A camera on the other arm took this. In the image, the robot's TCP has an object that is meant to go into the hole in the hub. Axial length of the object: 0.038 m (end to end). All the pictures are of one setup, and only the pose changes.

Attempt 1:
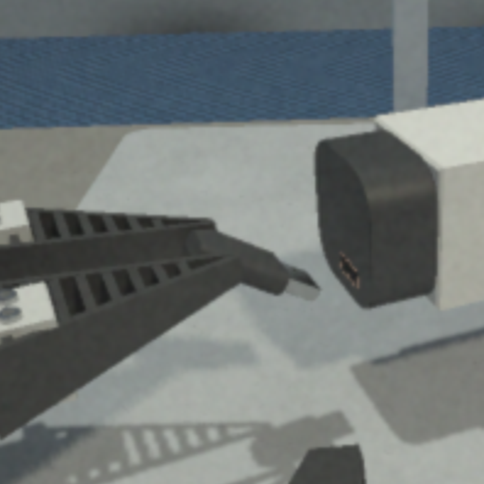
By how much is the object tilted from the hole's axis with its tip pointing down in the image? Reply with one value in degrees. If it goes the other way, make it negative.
28
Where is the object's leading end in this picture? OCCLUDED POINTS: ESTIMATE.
(310, 286)
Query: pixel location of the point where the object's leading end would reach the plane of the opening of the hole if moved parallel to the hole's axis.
(350, 278)

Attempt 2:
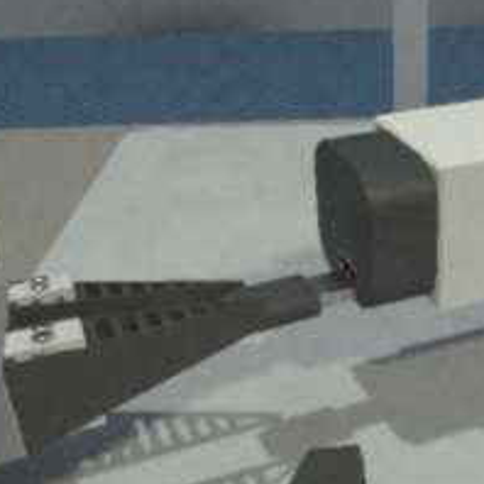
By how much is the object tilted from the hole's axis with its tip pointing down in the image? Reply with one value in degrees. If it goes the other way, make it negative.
-2
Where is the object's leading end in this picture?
(348, 284)
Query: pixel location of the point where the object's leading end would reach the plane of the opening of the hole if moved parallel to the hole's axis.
(349, 283)
